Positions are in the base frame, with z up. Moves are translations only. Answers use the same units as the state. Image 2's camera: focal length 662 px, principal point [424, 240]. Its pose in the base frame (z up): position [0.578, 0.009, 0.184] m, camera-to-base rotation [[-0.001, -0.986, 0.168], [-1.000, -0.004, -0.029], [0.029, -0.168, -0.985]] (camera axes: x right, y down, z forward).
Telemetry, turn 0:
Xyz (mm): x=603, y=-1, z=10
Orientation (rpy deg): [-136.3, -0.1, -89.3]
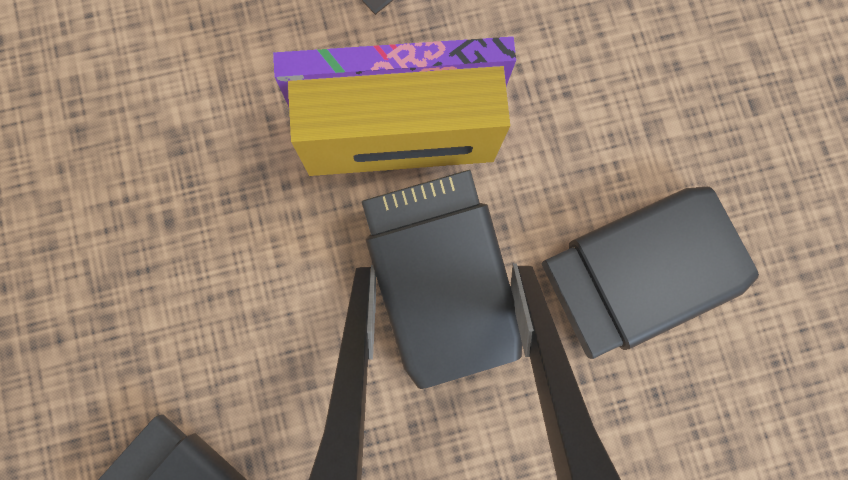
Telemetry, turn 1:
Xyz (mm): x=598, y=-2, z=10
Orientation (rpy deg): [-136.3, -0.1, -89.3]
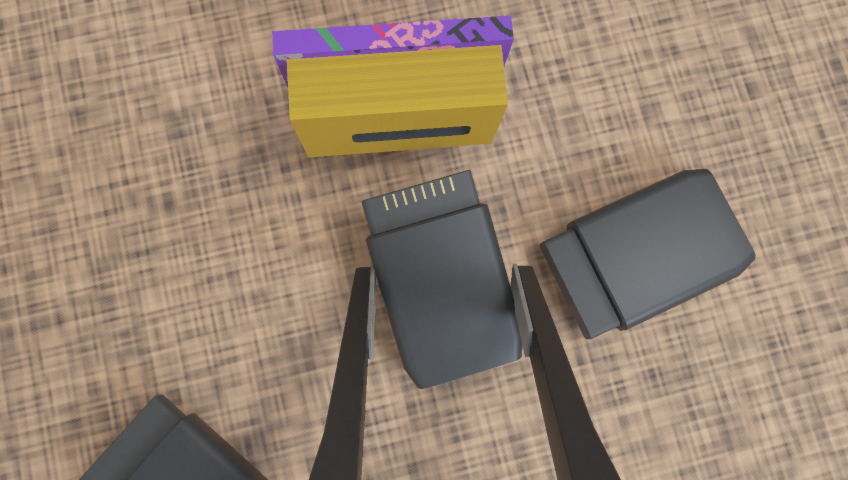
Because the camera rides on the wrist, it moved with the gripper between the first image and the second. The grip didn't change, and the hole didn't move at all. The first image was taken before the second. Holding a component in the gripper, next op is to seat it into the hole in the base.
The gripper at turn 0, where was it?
x=603, y=-1, z=10
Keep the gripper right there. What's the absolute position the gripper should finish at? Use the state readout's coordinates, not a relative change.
x=598, y=-2, z=10
